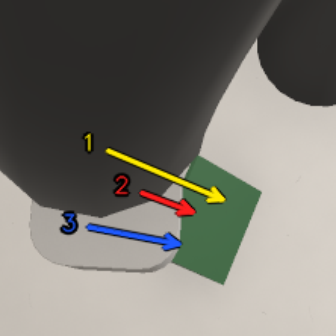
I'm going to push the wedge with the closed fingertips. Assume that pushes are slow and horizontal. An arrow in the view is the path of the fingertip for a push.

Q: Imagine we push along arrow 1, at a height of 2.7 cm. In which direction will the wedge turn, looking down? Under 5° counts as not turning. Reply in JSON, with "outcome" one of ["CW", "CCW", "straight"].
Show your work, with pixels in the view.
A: The push goes from [108, 150] to [222, 199].
In the view, it goes mostly right.
The center of mass is at [199, 217].
The push's line passes above the center of mass.
Pushing right, above the center of mass, turns it clockwise.
Answer: {"outcome": "CW"}
